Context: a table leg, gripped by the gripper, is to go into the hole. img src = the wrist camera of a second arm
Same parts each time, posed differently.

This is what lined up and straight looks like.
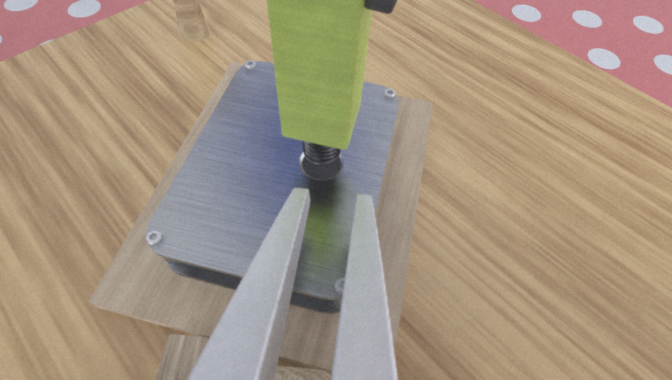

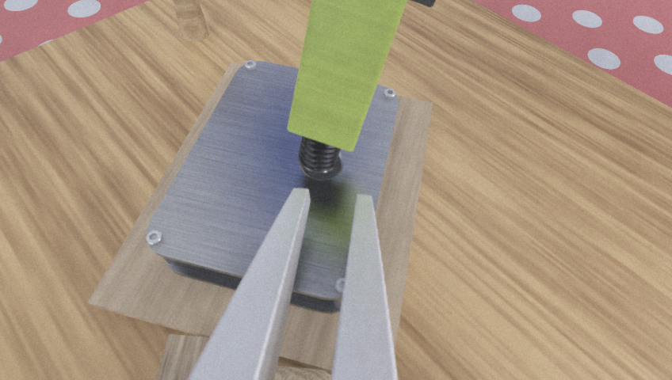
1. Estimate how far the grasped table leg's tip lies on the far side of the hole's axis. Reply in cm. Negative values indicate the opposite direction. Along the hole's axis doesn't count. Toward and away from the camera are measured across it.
-0.6
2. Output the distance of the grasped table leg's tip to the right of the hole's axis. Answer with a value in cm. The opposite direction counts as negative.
-0.2
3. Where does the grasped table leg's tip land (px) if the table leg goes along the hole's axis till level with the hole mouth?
(316, 172)

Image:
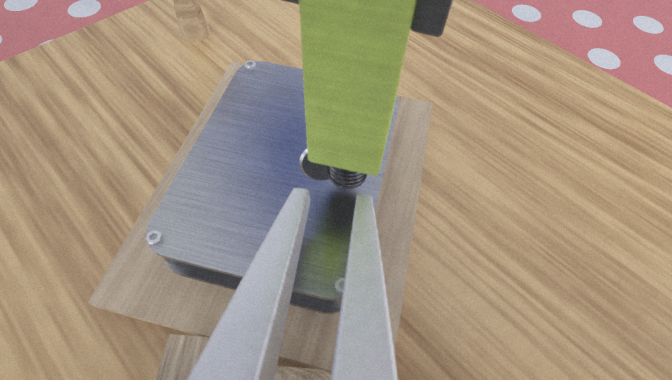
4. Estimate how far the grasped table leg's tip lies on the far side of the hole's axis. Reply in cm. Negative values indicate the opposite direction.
-1.3
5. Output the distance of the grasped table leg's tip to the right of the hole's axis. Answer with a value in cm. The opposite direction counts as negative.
1.1
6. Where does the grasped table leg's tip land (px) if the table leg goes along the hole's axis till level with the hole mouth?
(345, 188)

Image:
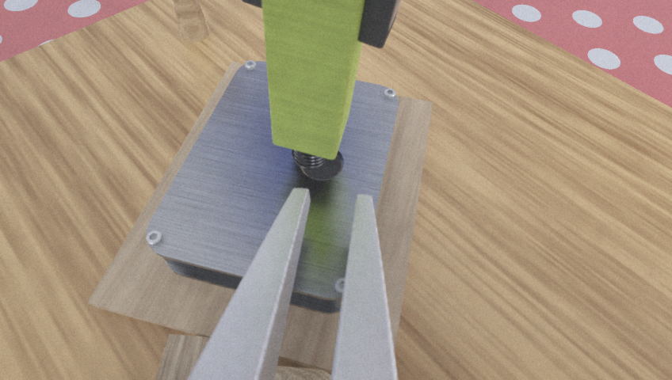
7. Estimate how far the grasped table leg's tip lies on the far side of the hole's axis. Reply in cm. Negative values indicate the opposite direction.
0.2
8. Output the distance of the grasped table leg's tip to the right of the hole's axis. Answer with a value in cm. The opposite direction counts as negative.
-0.5
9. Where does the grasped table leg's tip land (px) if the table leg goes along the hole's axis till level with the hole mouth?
(310, 157)

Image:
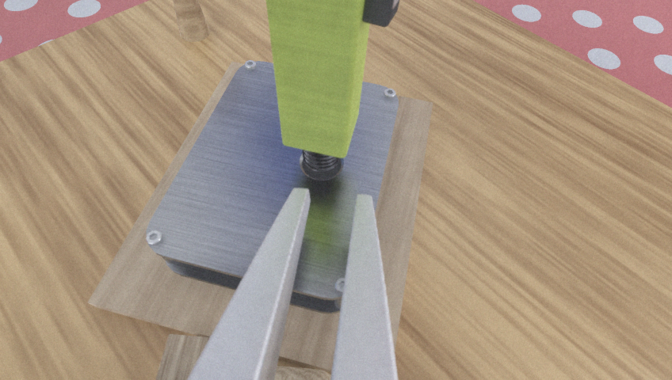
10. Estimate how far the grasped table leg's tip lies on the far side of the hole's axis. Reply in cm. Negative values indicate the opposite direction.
0.0
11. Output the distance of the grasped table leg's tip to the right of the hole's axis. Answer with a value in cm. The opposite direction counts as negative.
0.0
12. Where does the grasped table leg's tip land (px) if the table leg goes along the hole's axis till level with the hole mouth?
(321, 161)

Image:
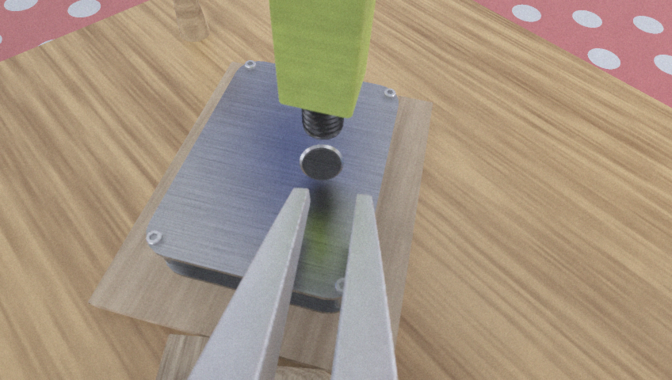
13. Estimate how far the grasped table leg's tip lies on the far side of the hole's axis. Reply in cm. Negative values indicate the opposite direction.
0.0
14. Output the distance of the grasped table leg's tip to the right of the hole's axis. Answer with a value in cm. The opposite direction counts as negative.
0.0
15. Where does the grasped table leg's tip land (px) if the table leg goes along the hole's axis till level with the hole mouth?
(322, 161)
